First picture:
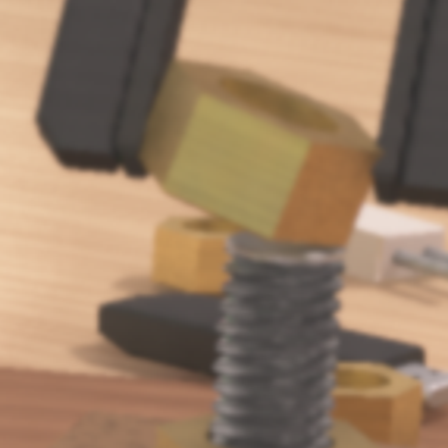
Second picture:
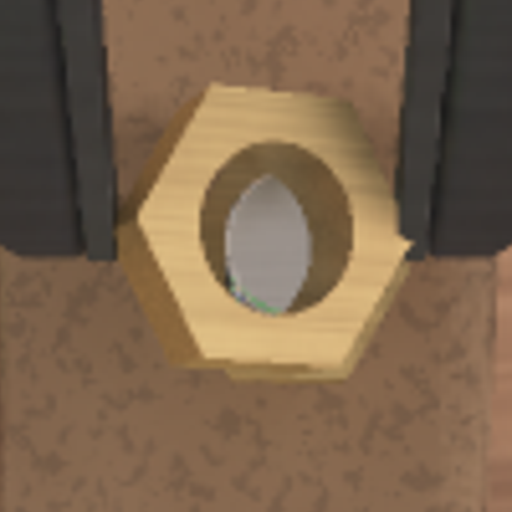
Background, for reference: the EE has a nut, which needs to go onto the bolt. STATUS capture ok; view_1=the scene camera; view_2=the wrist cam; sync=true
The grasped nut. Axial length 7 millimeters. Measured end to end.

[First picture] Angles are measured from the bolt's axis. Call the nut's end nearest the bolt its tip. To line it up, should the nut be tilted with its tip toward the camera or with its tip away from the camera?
Tilt it 2.8° with its tip toward the camera.
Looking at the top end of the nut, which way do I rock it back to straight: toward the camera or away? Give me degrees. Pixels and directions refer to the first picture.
Away from the camera, 2.8°
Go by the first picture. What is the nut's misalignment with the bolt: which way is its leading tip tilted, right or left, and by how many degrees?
Left, 17.6 degrees
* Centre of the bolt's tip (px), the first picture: (286, 242)
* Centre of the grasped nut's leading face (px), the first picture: (239, 202)
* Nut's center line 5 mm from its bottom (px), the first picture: (268, 130)
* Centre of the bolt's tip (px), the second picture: (294, 242)
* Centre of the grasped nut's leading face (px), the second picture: (237, 246)
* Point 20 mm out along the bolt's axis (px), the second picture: (303, 187)
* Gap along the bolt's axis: 2 mm
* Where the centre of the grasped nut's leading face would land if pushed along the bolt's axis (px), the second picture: (238, 251)
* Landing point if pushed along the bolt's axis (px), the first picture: (236, 238)
